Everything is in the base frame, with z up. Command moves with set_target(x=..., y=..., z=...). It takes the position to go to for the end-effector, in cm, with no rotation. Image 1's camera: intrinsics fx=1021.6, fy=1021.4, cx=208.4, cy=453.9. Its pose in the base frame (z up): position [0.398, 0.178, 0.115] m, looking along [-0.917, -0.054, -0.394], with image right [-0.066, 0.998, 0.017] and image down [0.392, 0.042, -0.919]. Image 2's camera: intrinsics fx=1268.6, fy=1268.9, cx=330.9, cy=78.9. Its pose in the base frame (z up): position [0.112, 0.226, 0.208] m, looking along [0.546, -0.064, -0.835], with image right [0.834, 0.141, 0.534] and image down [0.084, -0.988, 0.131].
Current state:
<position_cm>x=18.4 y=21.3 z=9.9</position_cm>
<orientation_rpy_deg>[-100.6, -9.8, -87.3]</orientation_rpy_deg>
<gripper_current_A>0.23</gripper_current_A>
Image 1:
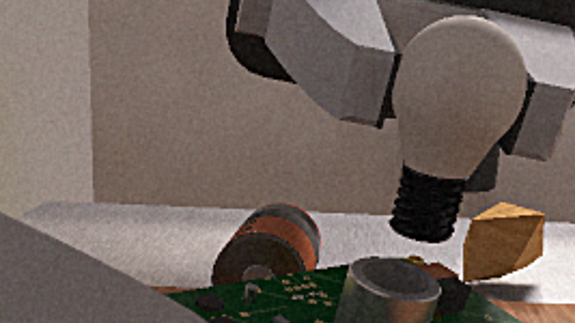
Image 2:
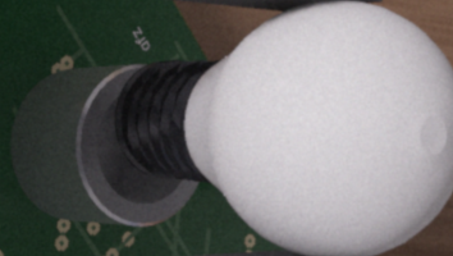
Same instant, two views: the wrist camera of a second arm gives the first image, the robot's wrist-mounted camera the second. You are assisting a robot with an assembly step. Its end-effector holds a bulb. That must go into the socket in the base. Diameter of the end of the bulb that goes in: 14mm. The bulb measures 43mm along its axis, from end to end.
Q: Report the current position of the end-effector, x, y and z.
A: x=18.4 y=21.3 z=9.9
